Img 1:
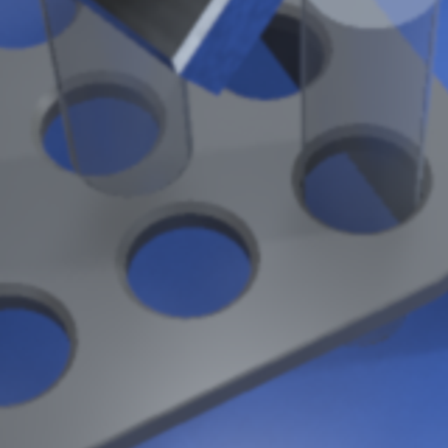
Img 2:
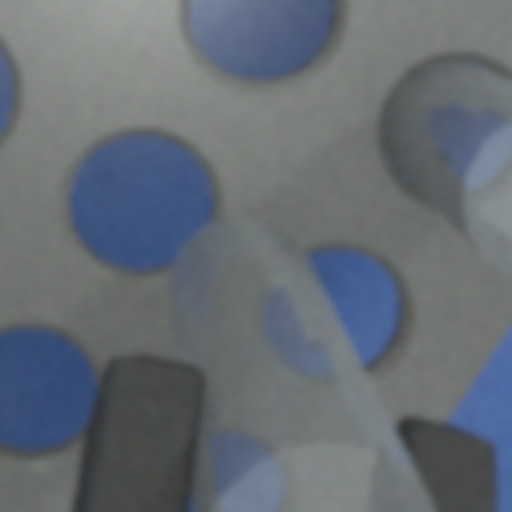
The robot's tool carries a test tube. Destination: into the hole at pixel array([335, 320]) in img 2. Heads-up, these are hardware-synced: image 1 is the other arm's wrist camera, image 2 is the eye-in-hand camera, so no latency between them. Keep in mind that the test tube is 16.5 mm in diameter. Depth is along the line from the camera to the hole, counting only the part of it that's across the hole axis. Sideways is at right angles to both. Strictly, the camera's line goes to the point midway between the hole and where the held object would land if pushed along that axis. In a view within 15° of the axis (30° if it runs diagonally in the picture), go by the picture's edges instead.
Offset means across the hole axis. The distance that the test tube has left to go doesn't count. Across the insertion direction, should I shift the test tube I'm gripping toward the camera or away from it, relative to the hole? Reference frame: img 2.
I should shift it away from the camera.
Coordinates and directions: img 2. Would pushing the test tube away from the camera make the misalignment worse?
No
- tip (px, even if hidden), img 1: x=131, y=151
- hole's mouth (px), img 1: x=187, y=259
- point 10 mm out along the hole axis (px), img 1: x=182, y=214
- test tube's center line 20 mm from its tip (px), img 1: x=117, y=49
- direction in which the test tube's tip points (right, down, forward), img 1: [0.03, 0.52, 0.85]
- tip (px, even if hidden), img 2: x=240, y=286
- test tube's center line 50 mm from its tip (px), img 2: x=289, y=447
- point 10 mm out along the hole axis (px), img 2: x=347, y=345
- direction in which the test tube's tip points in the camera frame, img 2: [-0.13, -0.32, 0.94]
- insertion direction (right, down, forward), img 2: [-0.13, -0.32, 0.94]
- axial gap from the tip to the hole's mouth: 8.1 mm
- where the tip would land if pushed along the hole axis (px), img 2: x=234, y=268
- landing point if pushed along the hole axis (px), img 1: x=137, y=189
